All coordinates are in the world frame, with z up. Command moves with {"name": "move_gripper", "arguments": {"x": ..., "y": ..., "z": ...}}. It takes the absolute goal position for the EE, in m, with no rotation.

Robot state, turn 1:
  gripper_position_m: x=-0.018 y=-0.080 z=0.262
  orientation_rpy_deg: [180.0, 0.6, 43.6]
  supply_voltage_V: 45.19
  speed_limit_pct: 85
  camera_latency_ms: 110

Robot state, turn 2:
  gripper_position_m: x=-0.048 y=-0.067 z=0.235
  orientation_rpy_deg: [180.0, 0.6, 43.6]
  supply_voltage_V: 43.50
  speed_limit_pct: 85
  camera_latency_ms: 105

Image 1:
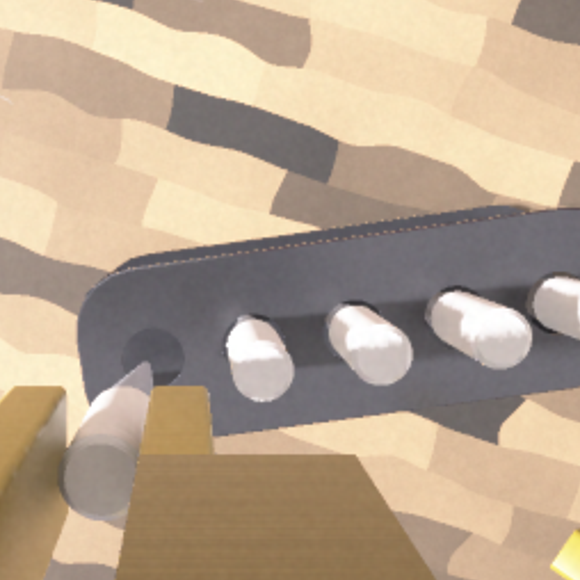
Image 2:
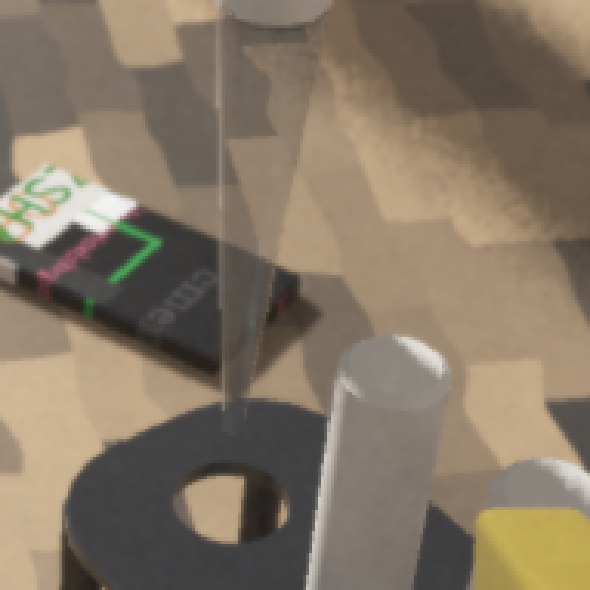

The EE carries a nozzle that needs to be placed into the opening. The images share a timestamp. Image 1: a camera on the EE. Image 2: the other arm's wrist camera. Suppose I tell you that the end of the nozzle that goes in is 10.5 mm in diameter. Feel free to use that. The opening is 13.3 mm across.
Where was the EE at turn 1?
x=-0.018 y=-0.080 z=0.262
